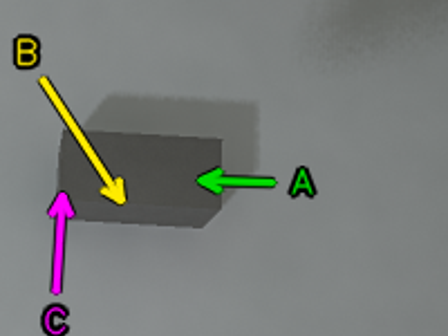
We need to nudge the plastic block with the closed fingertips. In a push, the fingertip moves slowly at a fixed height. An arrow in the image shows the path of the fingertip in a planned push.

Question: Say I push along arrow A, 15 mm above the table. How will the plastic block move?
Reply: It slides along with almost no turn.
